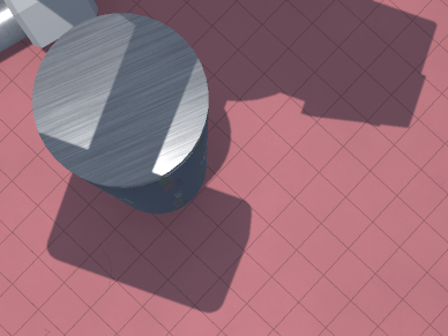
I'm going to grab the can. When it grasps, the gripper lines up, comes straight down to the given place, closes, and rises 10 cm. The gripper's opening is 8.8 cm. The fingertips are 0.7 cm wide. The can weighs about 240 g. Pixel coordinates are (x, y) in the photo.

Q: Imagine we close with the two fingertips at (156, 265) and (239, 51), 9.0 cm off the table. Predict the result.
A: It slips out as the fingers close.
